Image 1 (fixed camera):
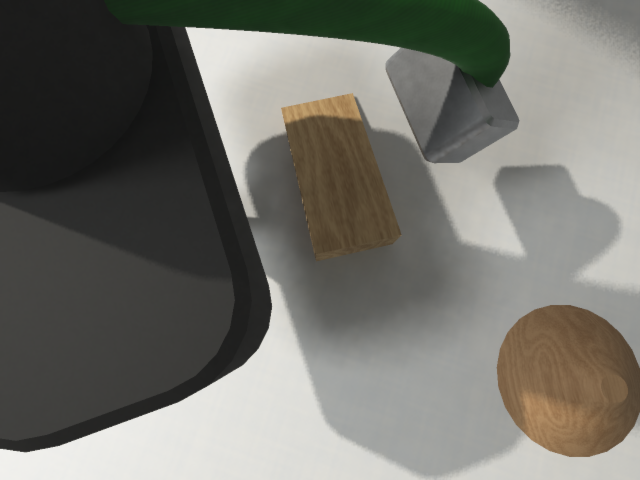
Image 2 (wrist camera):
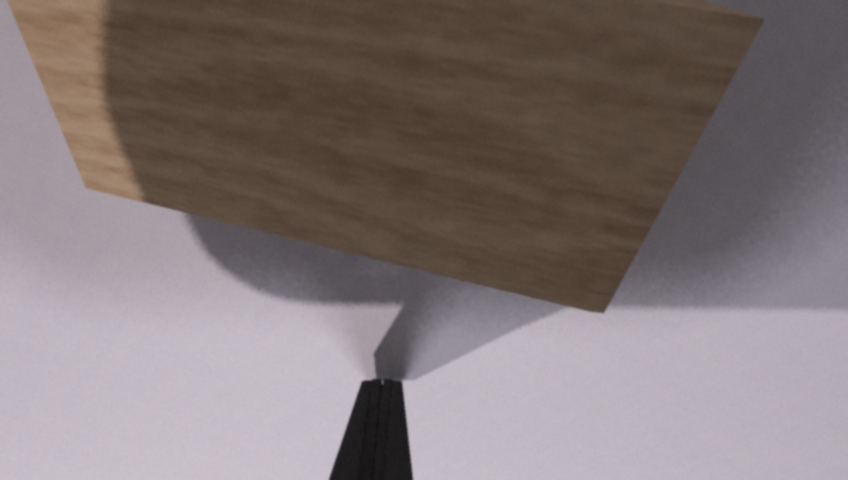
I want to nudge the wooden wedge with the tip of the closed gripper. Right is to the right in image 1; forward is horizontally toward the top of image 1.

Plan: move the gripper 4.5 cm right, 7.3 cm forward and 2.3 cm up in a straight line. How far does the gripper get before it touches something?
All the way
